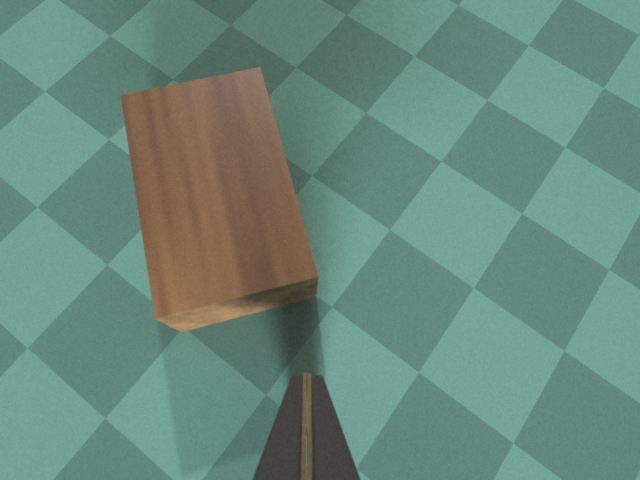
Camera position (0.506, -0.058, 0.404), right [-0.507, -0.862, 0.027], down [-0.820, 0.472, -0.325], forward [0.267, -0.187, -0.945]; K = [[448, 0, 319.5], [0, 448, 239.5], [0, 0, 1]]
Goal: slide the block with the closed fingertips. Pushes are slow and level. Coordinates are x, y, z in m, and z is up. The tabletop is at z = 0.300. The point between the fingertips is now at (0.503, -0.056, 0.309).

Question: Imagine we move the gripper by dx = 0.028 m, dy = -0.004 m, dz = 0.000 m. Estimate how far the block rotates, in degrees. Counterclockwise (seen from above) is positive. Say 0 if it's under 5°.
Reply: 0
